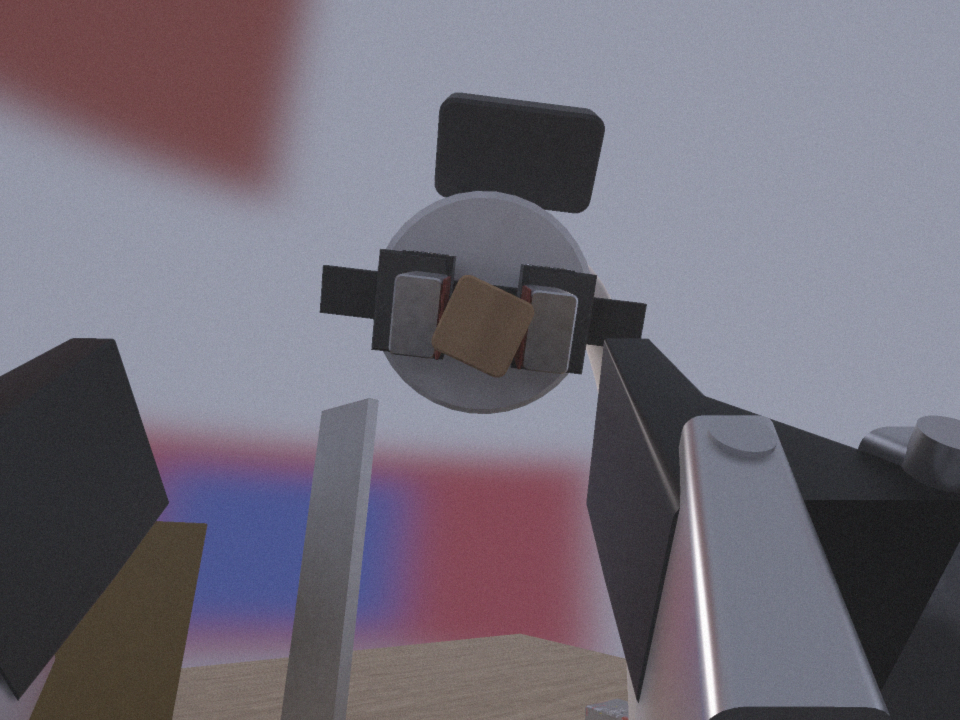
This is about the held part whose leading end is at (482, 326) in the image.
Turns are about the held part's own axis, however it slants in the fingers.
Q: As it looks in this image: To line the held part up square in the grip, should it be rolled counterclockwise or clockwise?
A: counterclockwise
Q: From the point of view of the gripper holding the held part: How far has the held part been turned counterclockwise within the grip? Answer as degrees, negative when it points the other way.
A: 19
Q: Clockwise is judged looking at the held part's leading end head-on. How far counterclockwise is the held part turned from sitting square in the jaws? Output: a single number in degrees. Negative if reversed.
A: -19
